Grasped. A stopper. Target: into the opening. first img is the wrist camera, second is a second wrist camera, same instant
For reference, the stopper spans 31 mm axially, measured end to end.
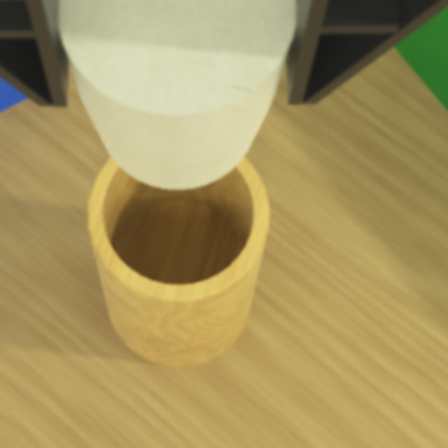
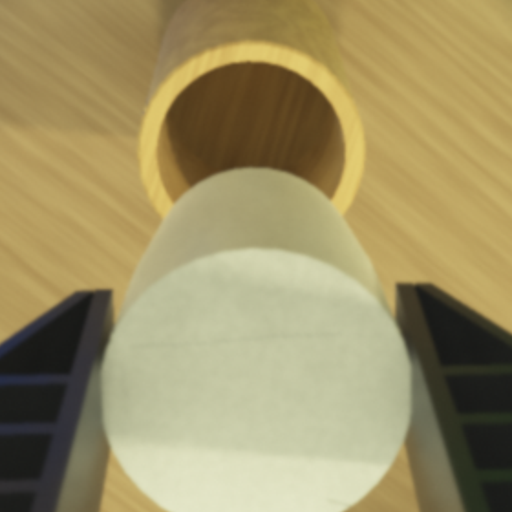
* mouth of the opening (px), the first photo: [177, 211]
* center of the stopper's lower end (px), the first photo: [177, 114]
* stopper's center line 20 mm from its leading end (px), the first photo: [176, 49]
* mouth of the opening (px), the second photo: [251, 153]
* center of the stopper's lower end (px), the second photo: [253, 264]
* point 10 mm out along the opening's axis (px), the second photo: [251, 175]
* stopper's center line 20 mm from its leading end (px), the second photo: [255, 341]
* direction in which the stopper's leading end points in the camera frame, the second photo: [-0.01, -0.29, 0.96]
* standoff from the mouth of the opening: 42 mm
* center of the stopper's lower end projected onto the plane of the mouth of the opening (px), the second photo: [251, 154]
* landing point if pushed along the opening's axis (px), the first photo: [177, 211]
